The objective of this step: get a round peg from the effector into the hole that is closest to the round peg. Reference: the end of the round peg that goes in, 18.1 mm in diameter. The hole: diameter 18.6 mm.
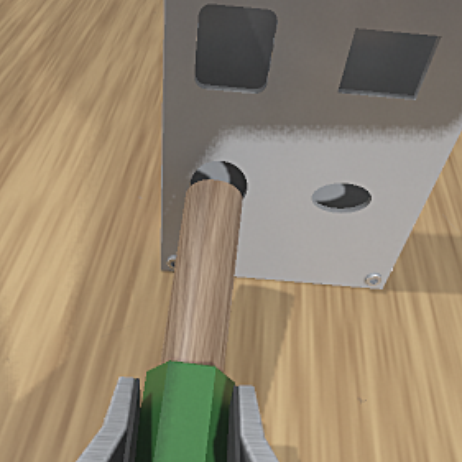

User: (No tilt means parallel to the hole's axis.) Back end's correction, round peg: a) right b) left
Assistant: a
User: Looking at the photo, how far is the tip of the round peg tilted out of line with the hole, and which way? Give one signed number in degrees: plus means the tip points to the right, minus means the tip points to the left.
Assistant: 4°
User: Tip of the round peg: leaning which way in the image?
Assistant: Right
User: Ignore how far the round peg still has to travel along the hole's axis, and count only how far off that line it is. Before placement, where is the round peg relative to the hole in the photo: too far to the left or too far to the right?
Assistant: It's too far to the left.
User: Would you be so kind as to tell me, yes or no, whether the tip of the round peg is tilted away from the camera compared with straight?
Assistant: No
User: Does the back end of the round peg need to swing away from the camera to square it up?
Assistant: No
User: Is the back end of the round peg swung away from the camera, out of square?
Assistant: Yes
